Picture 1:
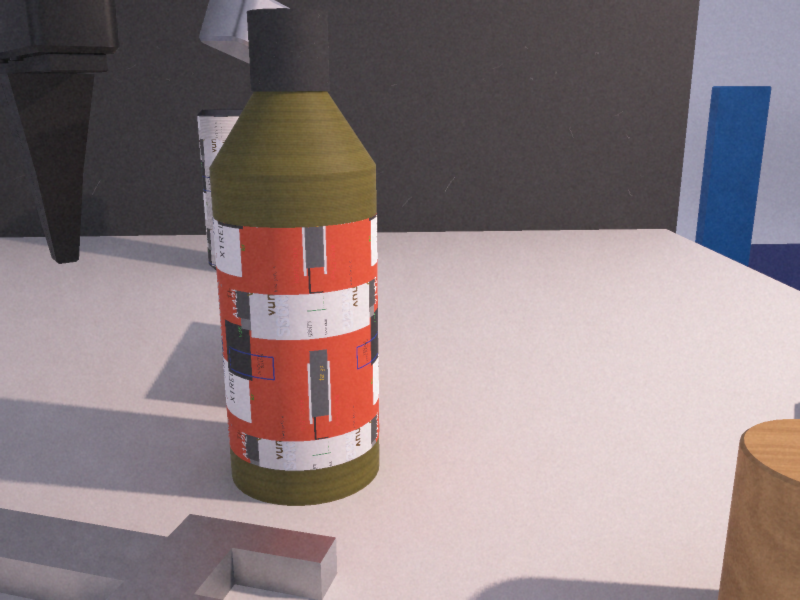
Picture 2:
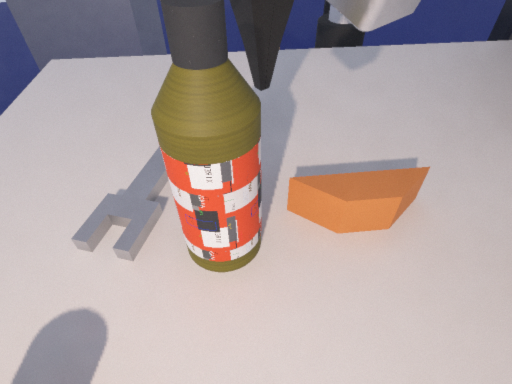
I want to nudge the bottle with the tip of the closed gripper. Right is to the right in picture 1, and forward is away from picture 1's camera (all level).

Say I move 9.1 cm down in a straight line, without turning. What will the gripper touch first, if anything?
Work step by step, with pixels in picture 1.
Path of the gripper's tip: (65, 261) to (90, 450)
Height above the table: 8.0 cm to -1.1 cm
After 8.0 cm, a finger hits the table at (79, 432).
Answer: The table
